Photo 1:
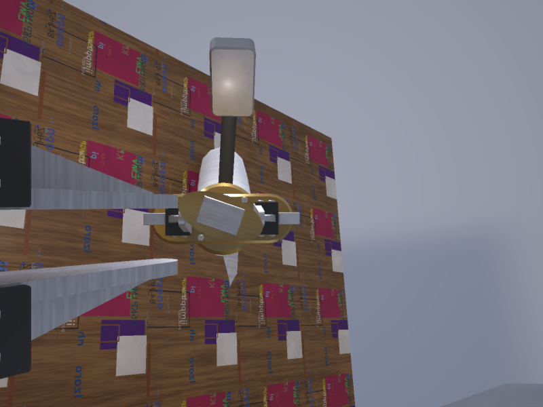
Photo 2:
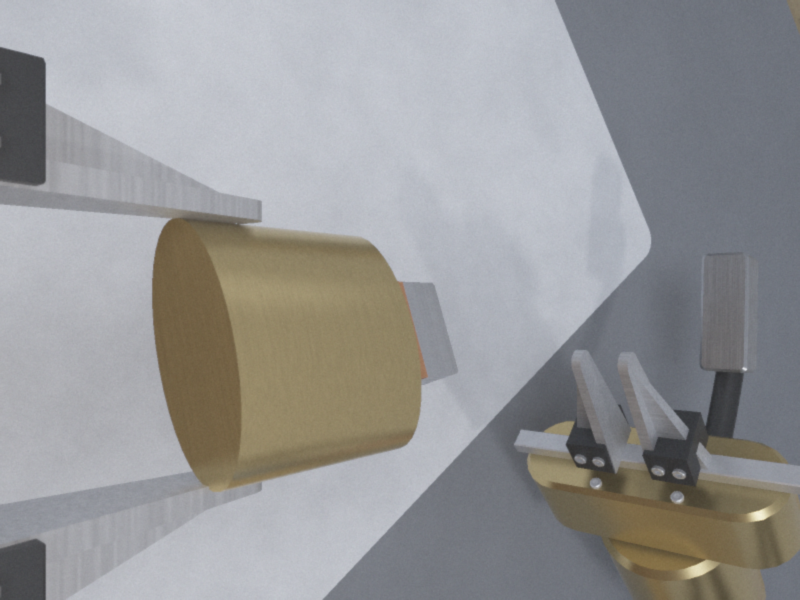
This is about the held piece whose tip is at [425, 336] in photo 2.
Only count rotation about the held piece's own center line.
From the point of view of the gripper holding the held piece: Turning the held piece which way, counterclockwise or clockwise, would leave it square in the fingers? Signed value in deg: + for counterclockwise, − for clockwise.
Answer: -19
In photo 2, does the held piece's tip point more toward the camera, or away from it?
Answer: away
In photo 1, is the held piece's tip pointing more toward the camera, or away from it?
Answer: toward
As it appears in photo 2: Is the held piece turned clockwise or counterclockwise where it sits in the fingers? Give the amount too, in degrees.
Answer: counterclockwise, 19°
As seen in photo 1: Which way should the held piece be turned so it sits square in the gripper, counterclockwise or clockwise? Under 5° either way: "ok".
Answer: counterclockwise
